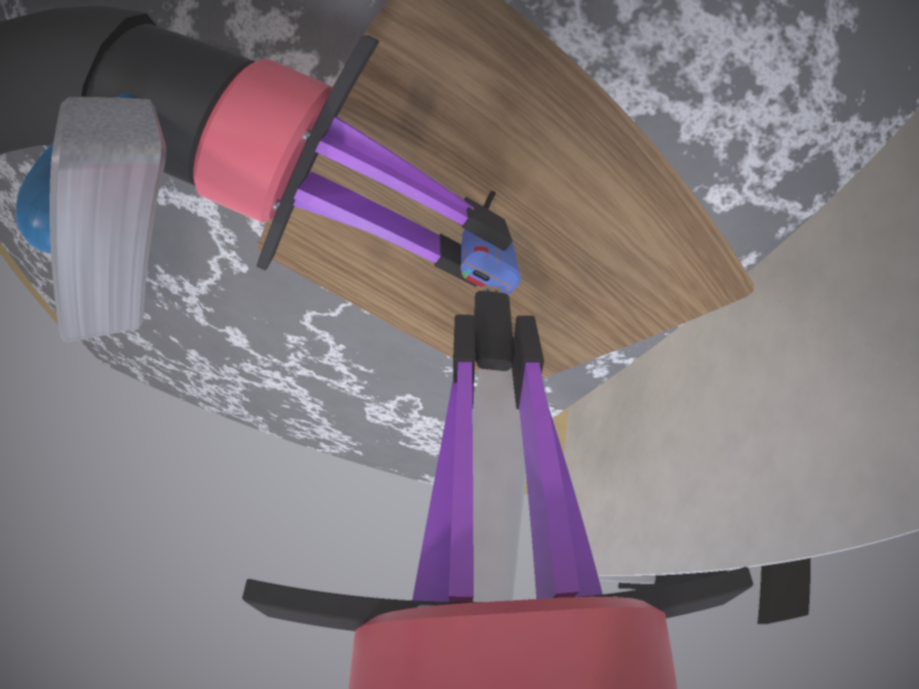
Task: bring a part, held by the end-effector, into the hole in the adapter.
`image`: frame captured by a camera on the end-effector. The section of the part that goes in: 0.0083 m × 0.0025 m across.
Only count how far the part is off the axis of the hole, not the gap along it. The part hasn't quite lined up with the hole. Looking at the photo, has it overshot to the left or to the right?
It has overshot to the right.

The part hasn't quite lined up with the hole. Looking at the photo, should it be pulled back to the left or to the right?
It should be pulled back to the left.

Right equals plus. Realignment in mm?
-4 mm

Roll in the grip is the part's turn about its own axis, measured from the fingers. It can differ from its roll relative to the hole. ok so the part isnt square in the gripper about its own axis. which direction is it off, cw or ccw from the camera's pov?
cw

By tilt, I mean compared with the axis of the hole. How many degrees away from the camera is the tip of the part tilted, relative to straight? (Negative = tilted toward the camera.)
-2.2°

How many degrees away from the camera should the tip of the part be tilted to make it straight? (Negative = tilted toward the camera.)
2.2°

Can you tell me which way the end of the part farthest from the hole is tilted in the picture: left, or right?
Left

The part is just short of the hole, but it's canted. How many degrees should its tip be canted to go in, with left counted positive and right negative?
+1.6°

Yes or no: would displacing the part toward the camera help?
Yes

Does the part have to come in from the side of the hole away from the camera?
Yes

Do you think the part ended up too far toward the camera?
No

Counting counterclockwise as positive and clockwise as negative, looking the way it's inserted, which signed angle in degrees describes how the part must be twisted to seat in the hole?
-24.3°
